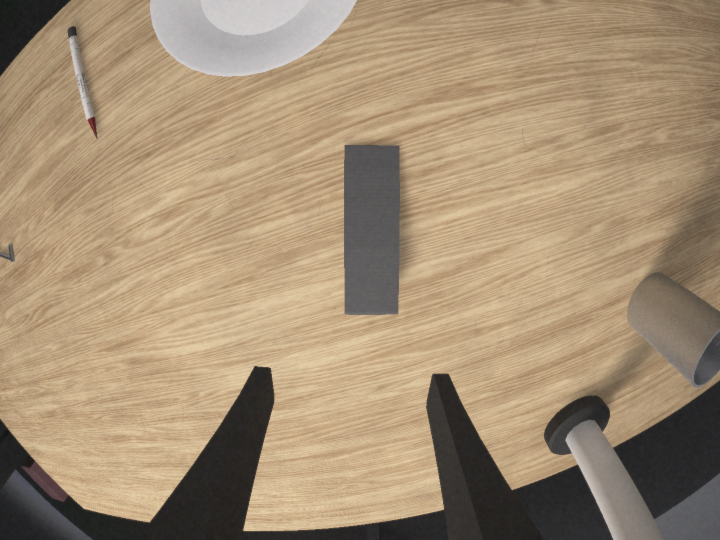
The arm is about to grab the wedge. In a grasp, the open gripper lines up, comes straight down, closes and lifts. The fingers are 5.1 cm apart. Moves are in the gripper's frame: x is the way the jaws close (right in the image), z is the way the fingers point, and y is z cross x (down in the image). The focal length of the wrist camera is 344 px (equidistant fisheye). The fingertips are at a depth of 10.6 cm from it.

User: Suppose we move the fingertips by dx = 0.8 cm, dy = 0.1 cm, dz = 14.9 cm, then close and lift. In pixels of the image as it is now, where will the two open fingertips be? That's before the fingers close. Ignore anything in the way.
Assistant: (332, 244) and (403, 247)

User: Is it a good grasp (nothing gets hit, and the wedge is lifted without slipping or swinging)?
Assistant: Yes.
